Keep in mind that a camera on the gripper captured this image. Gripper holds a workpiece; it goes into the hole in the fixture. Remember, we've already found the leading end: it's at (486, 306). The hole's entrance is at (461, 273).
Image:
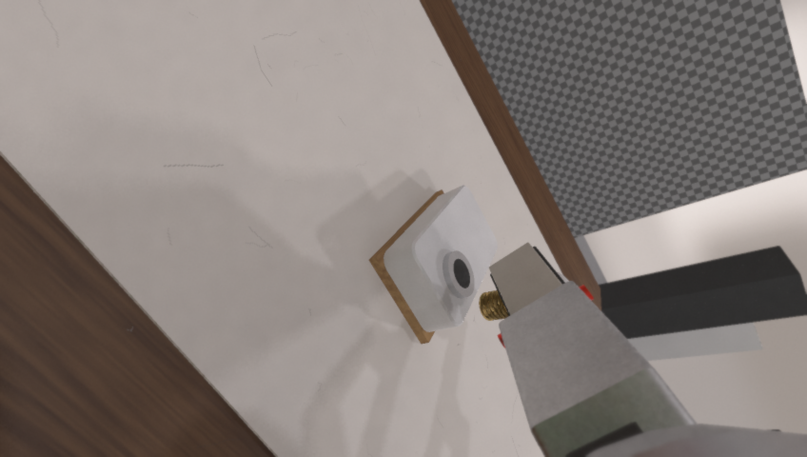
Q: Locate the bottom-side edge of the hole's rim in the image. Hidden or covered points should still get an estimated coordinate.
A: (466, 288)
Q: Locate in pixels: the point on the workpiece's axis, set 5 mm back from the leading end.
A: (495, 305)
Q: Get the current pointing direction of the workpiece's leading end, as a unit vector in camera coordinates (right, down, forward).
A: [-0.70, 0.27, 0.66]
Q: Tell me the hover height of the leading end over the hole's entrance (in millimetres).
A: 8.0
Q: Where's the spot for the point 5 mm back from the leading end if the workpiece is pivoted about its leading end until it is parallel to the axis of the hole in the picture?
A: (496, 304)
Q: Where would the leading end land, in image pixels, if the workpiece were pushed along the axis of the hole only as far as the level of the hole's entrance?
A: (472, 309)
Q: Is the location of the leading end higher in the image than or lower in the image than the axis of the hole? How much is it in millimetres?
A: 18.4 mm lower
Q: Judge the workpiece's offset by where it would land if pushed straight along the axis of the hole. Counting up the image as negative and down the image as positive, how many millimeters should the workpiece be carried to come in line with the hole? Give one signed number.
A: -18.4 mm
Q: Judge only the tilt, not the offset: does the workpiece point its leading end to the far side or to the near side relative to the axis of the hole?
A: far side
